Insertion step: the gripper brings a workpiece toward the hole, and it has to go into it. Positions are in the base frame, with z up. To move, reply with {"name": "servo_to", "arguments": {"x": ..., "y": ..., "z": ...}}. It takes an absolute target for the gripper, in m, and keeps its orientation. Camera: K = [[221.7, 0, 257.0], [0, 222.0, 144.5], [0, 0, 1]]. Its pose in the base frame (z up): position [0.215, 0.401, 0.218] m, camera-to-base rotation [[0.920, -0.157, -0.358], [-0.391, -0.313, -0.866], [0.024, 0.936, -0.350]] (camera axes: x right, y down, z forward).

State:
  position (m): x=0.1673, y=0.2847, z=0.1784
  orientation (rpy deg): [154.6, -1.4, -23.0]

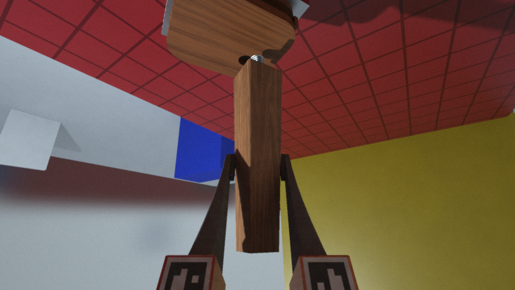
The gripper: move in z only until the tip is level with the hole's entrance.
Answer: {"name": "servo_to", "arguments": {"x": 0.1673, "y": 0.2847, "z": 0.1720}}
